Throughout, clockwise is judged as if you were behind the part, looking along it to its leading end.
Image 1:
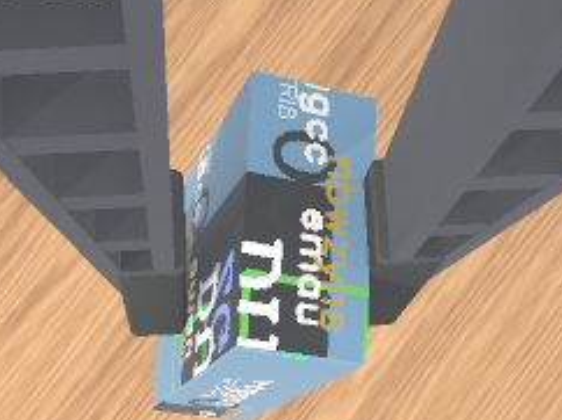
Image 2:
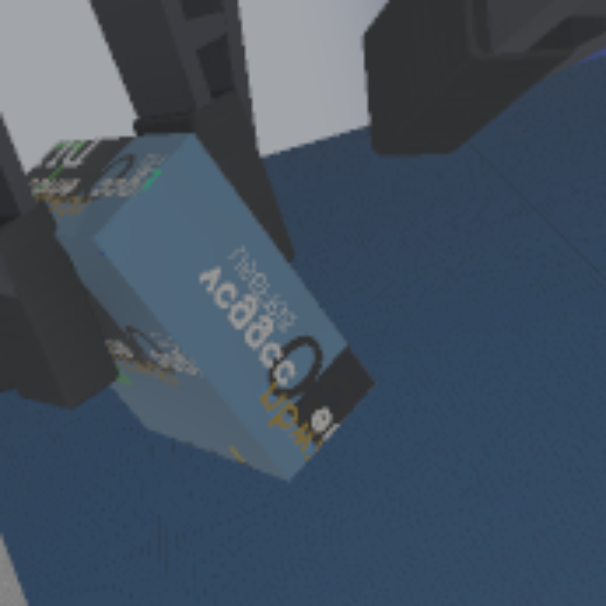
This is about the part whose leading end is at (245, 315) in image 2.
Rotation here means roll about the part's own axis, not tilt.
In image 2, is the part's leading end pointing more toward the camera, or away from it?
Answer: Toward

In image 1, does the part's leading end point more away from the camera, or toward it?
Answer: Away

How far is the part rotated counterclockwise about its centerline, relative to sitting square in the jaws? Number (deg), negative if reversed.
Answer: -16

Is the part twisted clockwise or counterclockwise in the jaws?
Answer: Clockwise
